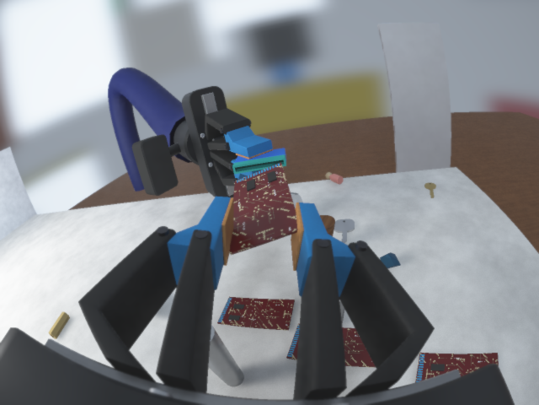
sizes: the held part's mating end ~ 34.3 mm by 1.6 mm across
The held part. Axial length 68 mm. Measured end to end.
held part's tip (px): (258, 172)
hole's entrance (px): (259, 165)
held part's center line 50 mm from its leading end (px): (262, 217)
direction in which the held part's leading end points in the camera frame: [-0.06, -0.53, 0.84]
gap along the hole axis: 12.5 mm
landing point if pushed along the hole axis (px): (259, 166)
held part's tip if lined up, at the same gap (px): (257, 172)

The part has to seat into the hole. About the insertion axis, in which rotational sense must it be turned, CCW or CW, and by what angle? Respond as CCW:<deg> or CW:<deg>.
CW:12

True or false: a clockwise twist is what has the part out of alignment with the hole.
False

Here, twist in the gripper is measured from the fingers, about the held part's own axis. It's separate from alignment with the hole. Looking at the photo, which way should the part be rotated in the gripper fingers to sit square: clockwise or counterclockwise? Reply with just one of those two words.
clockwise

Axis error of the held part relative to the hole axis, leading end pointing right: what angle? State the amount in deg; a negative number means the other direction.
-8

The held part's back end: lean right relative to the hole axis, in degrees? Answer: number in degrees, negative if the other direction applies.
8

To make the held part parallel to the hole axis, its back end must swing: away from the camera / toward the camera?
toward

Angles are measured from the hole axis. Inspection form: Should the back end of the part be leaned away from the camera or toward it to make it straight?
The back end should be leaned 3° toward the camera.

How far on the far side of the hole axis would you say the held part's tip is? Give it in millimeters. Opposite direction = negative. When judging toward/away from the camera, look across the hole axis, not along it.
0.1

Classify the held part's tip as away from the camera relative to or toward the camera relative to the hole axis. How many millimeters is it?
away, 0.1 mm
